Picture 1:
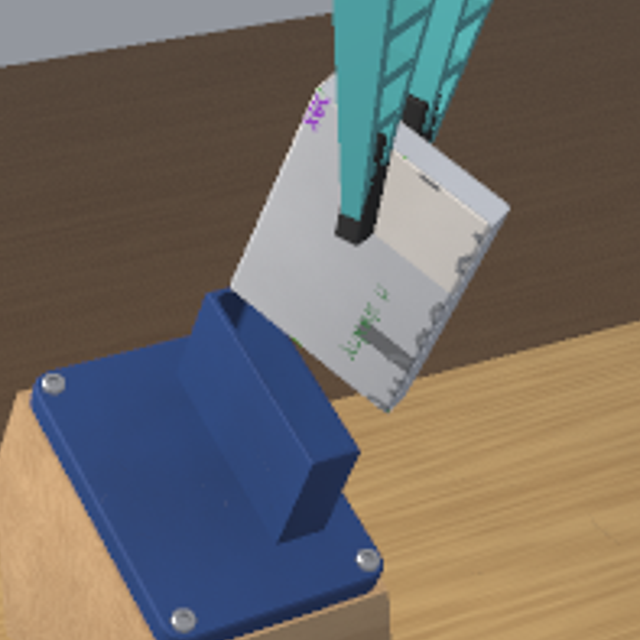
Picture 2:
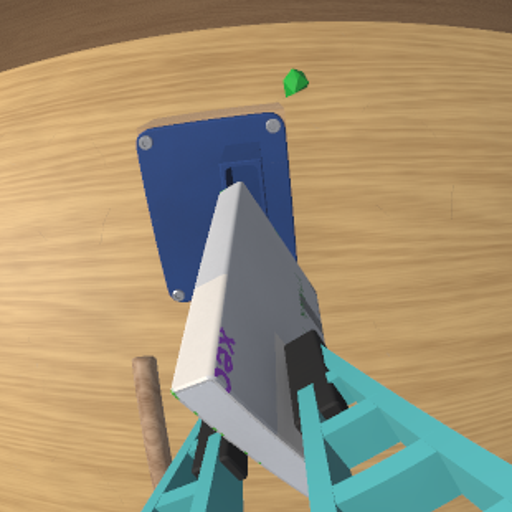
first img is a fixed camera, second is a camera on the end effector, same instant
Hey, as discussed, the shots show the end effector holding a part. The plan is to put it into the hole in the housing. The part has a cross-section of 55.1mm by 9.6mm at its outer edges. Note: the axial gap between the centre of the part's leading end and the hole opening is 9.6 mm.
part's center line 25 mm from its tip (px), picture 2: (272, 287)
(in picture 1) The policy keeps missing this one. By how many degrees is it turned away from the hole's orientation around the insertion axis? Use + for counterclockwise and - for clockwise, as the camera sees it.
25.1°
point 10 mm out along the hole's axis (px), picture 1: (292, 346)
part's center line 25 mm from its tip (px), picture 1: (343, 286)
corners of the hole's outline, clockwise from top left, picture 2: (224, 167), (257, 163), (272, 298), (244, 301)
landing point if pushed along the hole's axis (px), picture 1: (307, 363)
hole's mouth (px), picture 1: (282, 369)
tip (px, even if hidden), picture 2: (271, 246)
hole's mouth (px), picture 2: (250, 238)
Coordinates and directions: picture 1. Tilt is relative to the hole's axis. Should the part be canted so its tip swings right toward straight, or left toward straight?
Right
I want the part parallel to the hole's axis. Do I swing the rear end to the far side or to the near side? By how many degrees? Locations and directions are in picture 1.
5.2° to the far side
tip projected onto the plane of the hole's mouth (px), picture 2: (270, 236)
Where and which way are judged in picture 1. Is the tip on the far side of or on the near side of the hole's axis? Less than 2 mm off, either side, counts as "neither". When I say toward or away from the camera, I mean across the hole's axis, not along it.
far side
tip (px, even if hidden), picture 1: (316, 340)
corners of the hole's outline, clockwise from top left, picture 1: (214, 295), (252, 286), (353, 446), (314, 458)
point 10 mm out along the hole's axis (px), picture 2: (249, 249)
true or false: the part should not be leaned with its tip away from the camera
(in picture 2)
false
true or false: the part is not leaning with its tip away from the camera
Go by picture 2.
true
